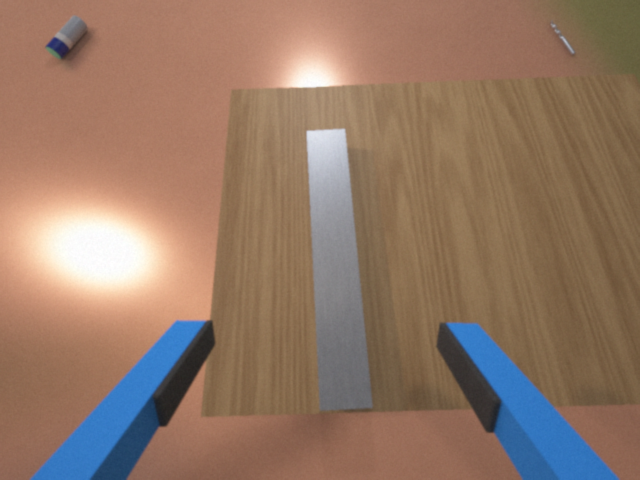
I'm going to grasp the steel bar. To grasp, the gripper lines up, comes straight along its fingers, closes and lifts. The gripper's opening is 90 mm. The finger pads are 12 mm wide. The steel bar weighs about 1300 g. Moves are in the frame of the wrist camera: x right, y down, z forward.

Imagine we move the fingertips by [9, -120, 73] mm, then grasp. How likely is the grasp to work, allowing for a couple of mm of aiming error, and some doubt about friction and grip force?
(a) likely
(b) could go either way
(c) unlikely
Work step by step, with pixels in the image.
Open fingertips: [269, 118] and [403, 117]
Their height above the table: 68 mm
Way in: clear.
Between the pads: nothing. They close 50 mm short of it.
Answer: c

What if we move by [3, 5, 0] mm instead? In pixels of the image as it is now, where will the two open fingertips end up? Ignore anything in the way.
[222, 343] and [445, 346]

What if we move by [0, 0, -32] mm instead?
[172, 368] and [486, 373]
